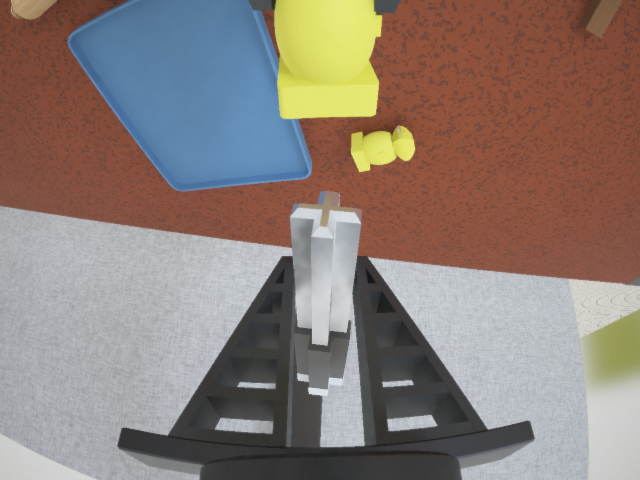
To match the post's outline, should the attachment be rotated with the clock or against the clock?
with
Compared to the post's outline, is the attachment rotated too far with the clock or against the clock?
against
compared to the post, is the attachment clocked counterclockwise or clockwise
counterclockwise
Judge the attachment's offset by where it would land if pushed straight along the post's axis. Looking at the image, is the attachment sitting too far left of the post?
Yes
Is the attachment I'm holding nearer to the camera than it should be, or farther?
It's farther than it should be.
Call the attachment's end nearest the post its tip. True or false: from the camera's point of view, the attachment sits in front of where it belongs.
False
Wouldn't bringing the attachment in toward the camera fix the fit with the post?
Yes
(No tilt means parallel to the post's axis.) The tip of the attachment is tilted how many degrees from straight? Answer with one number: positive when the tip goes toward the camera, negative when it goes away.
-8°
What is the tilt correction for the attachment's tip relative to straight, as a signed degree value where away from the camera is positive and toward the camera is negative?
-8°
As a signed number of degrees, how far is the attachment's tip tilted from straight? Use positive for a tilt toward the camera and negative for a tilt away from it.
-8°
